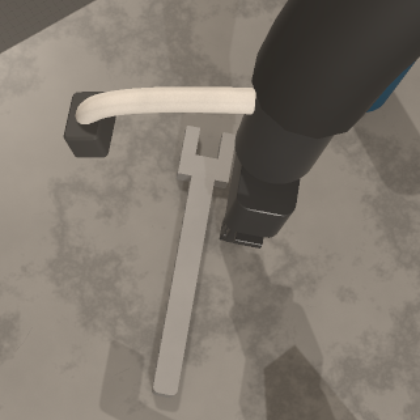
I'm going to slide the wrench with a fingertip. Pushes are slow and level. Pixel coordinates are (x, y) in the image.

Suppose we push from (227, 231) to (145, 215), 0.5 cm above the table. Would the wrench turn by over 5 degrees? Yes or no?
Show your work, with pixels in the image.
In the image, it goes mostly left.
The center of mass is at (189, 247).
The push's line passes above the center of mass.
Pushing left, above the center of mass, turns it counterclockwise.
Answer: Yes
